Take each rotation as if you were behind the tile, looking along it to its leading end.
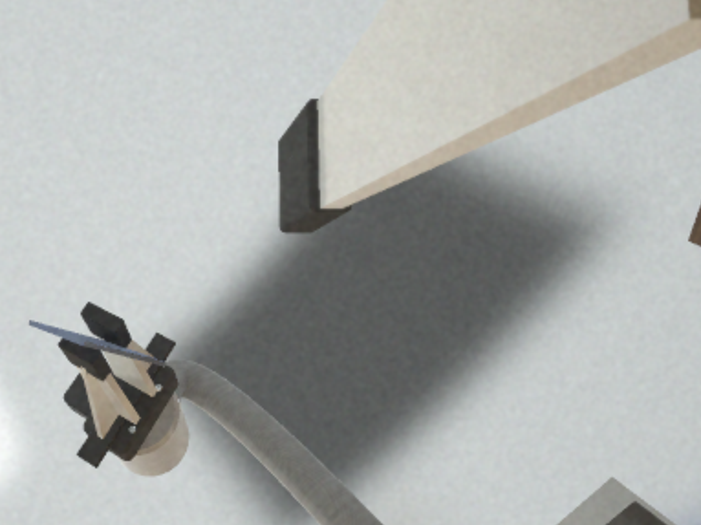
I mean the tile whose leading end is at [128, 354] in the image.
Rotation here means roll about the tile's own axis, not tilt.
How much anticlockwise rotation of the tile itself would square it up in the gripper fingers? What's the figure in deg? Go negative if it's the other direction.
23
